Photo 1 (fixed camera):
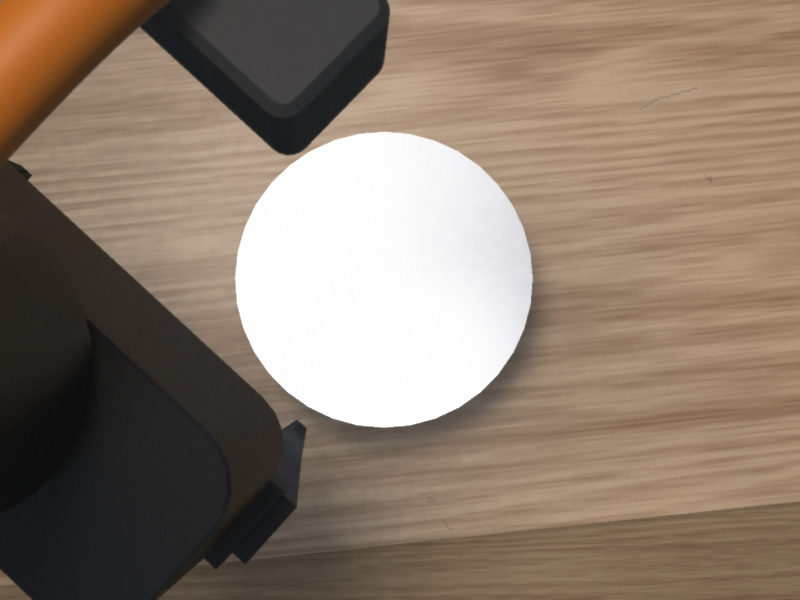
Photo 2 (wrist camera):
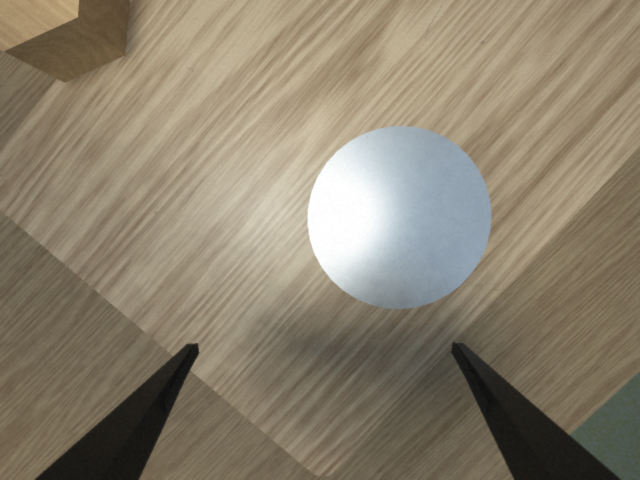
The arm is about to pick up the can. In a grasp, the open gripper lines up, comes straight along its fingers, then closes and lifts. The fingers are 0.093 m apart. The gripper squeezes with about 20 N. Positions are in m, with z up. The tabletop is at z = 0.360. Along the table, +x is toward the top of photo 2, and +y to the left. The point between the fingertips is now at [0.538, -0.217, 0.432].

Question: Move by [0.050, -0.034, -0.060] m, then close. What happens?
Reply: It's held firmly, and lifts cleanly.

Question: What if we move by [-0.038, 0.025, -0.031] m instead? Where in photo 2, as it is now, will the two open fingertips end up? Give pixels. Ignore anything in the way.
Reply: [170, 401] and [370, 401]
